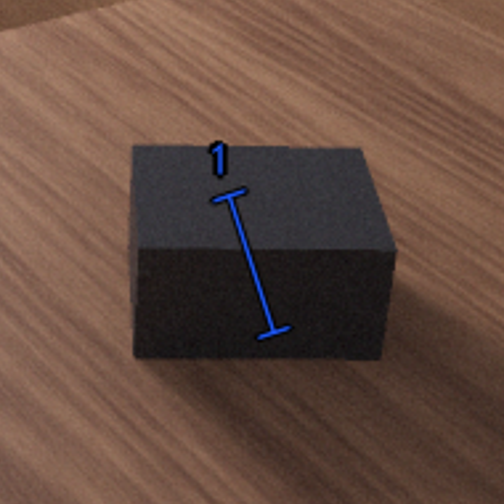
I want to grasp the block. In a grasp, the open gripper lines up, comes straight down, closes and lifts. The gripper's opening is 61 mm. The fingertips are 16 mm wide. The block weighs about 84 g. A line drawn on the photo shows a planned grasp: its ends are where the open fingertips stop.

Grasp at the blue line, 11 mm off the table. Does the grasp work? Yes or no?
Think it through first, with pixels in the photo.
Open fingertips: (229, 195) and (273, 332)
Way in: clear.
The fingers overlap it by 21 mm from their tips.
Width at the pads: 48 mm
Once gripped, the pads press on it head-on.
Weight: about 84 g
Center of mass: (252, 248), 0 mm horizontally from the middle of where it's gripped
The pads can hold that.
Answer: Yes
